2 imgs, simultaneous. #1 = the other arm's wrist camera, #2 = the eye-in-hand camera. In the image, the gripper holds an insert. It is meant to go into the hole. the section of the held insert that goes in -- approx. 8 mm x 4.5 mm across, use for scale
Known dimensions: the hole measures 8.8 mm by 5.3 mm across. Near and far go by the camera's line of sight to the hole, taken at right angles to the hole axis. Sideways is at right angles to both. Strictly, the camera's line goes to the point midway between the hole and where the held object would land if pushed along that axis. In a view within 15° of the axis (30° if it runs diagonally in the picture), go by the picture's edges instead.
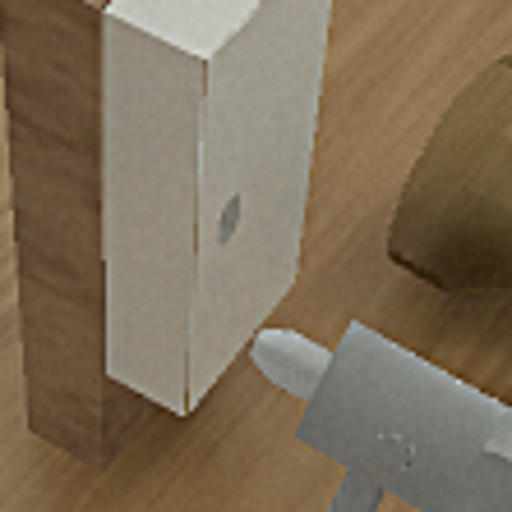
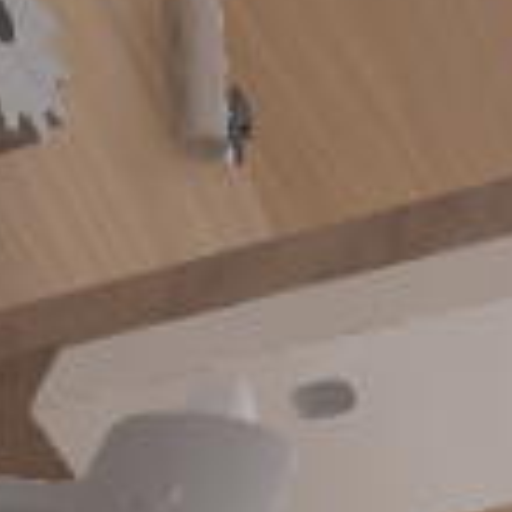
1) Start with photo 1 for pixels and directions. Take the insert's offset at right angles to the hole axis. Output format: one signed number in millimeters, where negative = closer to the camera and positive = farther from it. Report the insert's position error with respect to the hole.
-3.7
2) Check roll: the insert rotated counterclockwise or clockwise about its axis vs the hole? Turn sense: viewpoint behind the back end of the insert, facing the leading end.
Clockwise
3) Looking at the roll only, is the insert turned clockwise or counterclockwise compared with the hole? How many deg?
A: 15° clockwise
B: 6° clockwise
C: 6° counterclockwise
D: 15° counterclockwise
A
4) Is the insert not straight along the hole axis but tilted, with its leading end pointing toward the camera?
Yes
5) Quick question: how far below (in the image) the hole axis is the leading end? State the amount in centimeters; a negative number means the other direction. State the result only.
1.24
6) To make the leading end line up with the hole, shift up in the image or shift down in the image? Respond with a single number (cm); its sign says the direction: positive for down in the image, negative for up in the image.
-1.24
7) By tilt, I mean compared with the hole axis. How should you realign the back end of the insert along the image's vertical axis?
Tilt it up
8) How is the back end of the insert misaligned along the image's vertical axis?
Tilted down
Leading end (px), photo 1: (256, 341)
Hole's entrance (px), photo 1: (229, 221)
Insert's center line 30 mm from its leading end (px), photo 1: (460, 458)
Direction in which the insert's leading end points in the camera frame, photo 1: [-0.86, -0.49, 0.15]
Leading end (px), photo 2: (230, 384)
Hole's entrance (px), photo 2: (322, 399)
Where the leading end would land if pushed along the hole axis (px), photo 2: (250, 326)
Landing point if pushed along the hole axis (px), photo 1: (177, 299)
